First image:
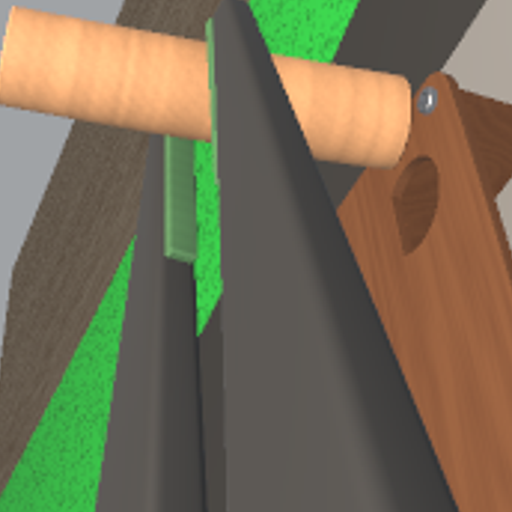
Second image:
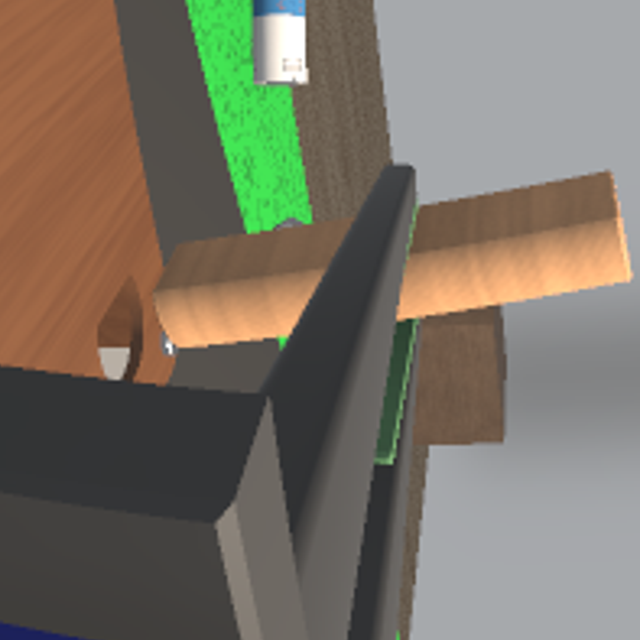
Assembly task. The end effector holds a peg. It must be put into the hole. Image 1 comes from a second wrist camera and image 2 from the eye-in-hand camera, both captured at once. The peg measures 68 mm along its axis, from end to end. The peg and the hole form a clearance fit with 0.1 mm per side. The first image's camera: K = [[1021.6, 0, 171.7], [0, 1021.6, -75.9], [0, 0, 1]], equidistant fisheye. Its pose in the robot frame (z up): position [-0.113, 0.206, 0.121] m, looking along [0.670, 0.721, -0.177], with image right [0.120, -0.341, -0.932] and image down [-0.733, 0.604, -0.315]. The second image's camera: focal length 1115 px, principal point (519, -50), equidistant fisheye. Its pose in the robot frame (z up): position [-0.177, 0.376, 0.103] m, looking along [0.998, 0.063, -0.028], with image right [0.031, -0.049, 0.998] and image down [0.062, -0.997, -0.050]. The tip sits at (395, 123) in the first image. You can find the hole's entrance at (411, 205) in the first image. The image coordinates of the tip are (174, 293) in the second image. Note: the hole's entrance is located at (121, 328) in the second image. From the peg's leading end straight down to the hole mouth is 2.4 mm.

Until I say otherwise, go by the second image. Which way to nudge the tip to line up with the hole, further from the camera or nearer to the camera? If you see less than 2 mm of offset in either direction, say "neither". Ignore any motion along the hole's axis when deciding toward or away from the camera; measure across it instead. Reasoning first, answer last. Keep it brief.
The second image: tip at (174, 293), hole at (121, 328)
The first image: tip at (395, 123), hole at (411, 205)
Let g be the gap along the axis, d the offset away from the second image's camera, and s the offset downward in the second image
s ≈ -5.4 mm
In the second image it looks 8.0 mm out along the axis: 0.92 g + 0.38 d + 0.01 s = 8.0
In the first image it looks -13.0 mm across the axis (down is positive): -0.96 d - 0.28 s = -13.0
Solving: g = 2.5 mm, d = 15.1 mm
So: nearer
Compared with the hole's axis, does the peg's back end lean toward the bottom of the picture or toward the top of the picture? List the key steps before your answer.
Tip at (174, 293)
50 mm back along its center line: (498, 244)
If it were straight, that would be at (506, 291)
The difference has a component of 46.0 px toward the top of the picture
At about 6.93 px/mm, that's 46.0 / 6.93 = 6.6 mm
Its back end leans asin(6.6 / 50) = 8° that way, so its tip points toward the bottom of the picture
So: up
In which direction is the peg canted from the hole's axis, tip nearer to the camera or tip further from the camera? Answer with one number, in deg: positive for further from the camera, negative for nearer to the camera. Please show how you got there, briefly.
If it were straight, the peg would be seen about 70° from end-on
It's seen about 66° from end-on
Its back end leans 70 - 66 = 4° nearer to the camera, so its tip points further from the camera
So: 4
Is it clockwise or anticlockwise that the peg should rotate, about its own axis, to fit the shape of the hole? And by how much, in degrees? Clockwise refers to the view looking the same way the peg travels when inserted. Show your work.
Across its tip, its midline runs from (159, 256) to (188, 328)
Matched to the hole, that would run from (159, 256) to (188, 329)
So it's rolled about 1° anticlockwise
So: 1° clockwise
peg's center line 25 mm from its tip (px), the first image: (255, 101)
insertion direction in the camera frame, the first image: [0.93, 0.31, 0.18]
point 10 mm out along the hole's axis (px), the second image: (188, 331)
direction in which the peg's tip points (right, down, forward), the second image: [-0.98, 0.20, 0.06]
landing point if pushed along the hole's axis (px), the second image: (159, 293)
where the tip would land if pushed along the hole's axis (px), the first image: (407, 127)
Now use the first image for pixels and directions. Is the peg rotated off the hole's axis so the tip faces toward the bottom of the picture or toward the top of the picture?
up
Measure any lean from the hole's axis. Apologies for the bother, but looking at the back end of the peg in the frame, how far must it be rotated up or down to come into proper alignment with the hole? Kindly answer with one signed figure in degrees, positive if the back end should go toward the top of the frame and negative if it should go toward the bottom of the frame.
+7°
